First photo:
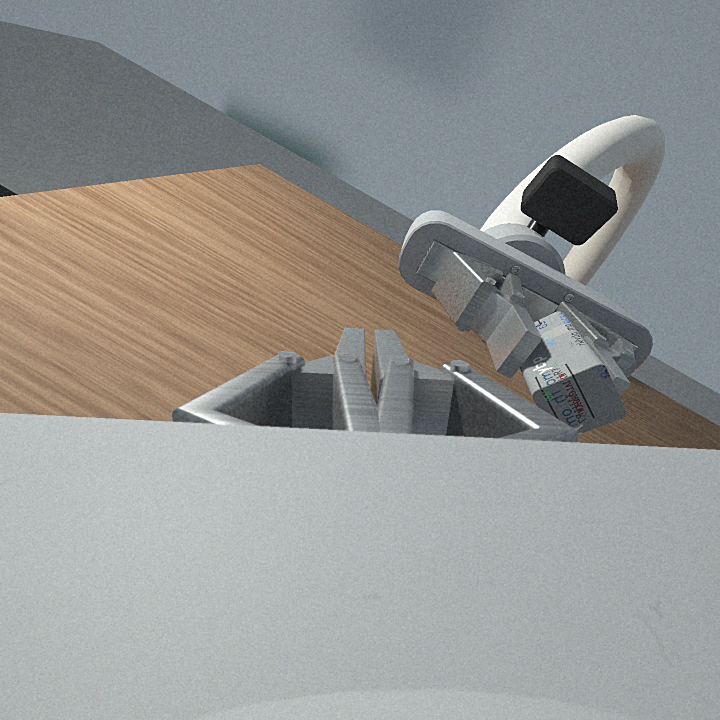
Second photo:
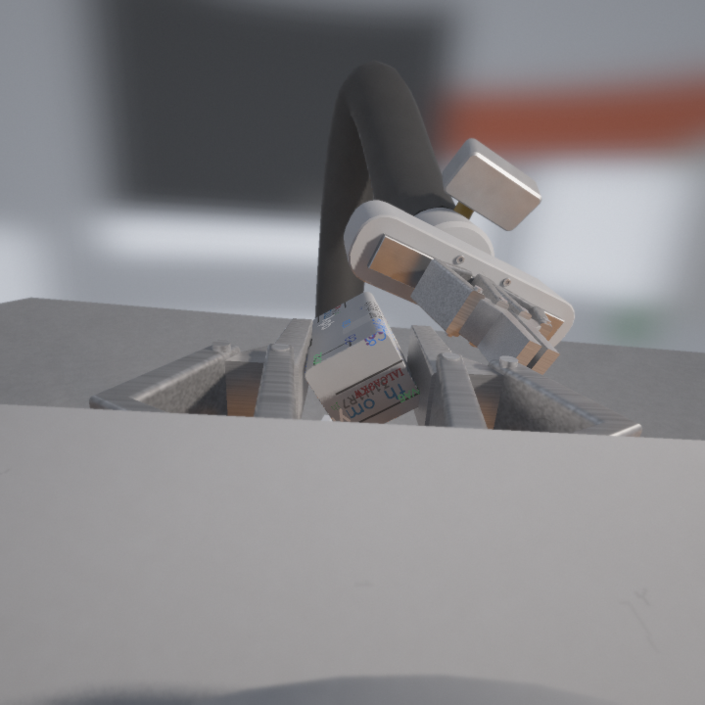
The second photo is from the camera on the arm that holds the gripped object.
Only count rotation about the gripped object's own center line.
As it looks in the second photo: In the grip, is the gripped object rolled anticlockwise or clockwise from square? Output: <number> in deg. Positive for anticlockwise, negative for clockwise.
32
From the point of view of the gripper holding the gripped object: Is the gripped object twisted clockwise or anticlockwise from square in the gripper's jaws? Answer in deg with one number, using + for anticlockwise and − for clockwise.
32
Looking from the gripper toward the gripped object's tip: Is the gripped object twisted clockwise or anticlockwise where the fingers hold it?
Anticlockwise
